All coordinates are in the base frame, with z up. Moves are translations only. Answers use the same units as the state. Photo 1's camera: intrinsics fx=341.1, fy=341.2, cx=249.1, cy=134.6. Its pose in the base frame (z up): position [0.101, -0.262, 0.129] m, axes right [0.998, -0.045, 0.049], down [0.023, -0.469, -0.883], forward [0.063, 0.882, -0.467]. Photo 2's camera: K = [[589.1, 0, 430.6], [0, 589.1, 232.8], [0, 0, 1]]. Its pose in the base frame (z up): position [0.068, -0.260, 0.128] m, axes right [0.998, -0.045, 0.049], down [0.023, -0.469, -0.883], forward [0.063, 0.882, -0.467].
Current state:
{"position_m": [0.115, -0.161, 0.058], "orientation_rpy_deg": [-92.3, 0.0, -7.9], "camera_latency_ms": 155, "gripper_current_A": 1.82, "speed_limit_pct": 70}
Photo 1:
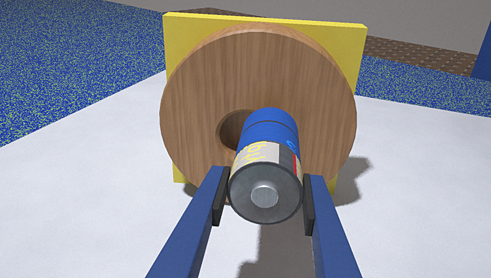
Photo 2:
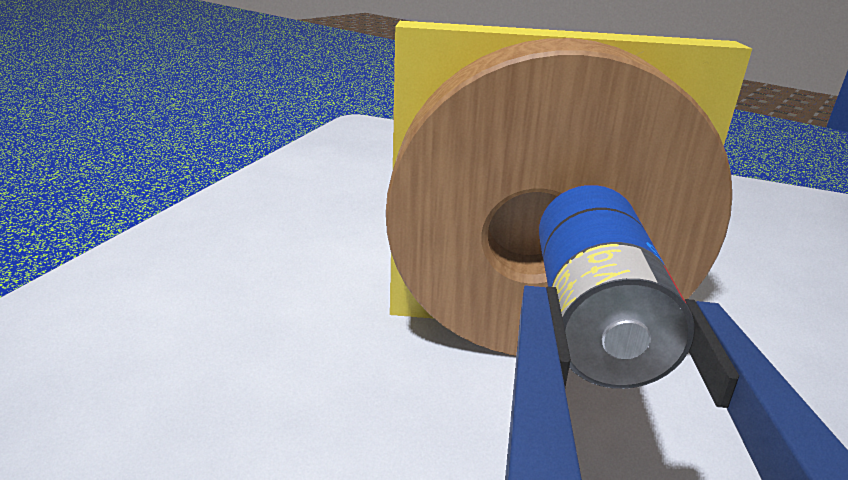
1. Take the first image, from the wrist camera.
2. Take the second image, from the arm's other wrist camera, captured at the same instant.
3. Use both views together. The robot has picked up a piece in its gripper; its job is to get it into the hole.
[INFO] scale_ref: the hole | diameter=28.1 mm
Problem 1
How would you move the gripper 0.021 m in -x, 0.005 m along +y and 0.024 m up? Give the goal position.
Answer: [0.094, -0.156, 0.082]
